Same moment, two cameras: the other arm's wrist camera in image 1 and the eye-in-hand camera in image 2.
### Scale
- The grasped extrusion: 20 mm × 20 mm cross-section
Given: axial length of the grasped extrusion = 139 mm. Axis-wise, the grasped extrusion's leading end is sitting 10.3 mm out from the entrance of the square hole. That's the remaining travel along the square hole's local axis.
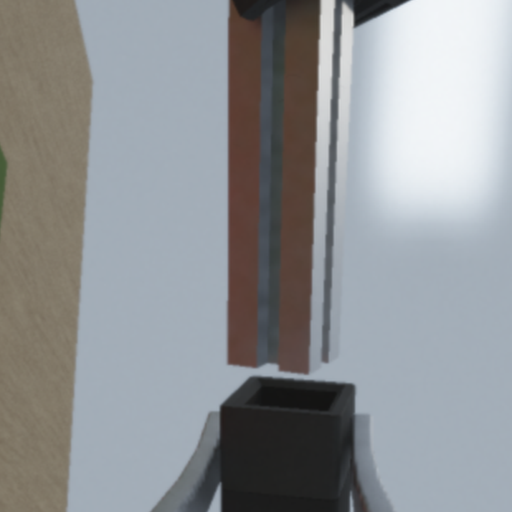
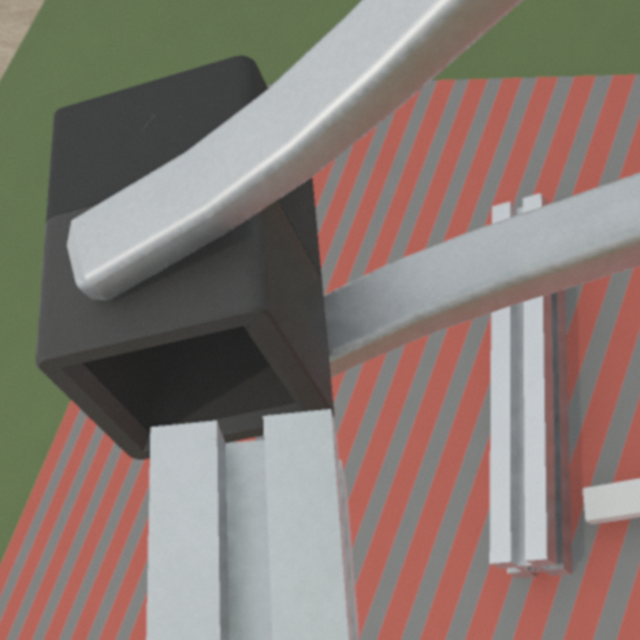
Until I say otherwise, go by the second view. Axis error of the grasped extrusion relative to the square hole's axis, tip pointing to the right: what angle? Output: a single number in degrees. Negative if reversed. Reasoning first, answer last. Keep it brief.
Tip at (253, 458)
10 mm back along its center line: (256, 538)
If it were straight, that would be at (257, 538)
The difference has a component of 0.9 px to the left
At about 8.92 px/mm, that's 0.9 / 8.92 = 0.1 mm
Its back end leans asin(0.1 / 10) = 1° that way, so its tip points to the right
=> 1

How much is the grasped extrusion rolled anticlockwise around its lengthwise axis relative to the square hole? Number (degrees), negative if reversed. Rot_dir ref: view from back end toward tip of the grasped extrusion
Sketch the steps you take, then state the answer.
Across its tip, its midline runs from (170, 466) to (339, 450)
Matched to the square hole, that would run from (174, 472) to (336, 442)
So it's rolled about 11° clockwise
=> -11

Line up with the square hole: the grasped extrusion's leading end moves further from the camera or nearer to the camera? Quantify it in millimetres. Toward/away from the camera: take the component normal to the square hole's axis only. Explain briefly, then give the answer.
The second view: tip at (253, 458), square hole at (191, 393)
The first view: tip at (285, 360), square hole at (292, 393)
Let g be the gap along the axis, d the offset away from the second view's camera, and s the offset to the right in the second view
s ≈ 7.2 mm
In the second view it looks 7.7 mm out along the axis: 0.87 g + 0.5 d - 0.01 s = 7.7
In the first view it looks -1.8 mm across the axis (right is positive): -0.85 d - 0.52 s = -1.8
Solving: g = 10.2 mm, d = -2.3 mm
=> 2.3 mm further

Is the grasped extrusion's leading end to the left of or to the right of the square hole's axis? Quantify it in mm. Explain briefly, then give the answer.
Tip at (253, 458), square hole at (191, 393)
Gap along the axis ≈ 10.3 mm
Pushed straight in, it lands at (250, 382)
Its miss has a component of 58.7 px to the right
Scale that way ≈ 8.16 px/mm
Offset = 58.7 / 8.16 = 7.2 mm
=> 7.2 mm right
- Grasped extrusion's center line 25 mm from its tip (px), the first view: (287, 254)
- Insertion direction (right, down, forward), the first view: [-0.05, 0.96, 0.26]
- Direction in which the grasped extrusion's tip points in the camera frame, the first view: [-0.05, 0.97, 0.25]
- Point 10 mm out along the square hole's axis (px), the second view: (193, 466)
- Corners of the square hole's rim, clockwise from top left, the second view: (78, 371), (241, 334), (297, 413), (149, 444)
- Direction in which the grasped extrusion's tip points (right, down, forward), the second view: [-0.03, -0.83, 0.55]
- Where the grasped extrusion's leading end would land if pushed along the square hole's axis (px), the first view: (284, 402)
